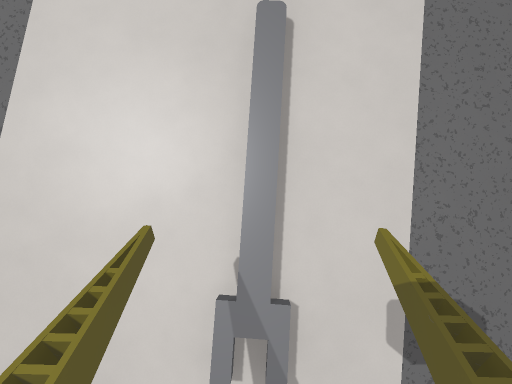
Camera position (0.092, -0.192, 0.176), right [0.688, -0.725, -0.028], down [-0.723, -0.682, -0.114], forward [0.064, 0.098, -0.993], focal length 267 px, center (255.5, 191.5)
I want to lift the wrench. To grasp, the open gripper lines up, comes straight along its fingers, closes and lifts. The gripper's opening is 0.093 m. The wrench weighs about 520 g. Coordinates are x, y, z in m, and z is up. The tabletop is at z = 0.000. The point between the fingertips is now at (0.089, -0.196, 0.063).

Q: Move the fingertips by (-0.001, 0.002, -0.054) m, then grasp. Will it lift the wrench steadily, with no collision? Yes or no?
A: Yes

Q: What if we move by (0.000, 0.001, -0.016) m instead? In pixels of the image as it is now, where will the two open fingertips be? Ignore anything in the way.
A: (164, 230) and (360, 232)

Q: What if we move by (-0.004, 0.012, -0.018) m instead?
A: (144, 219) and (334, 222)
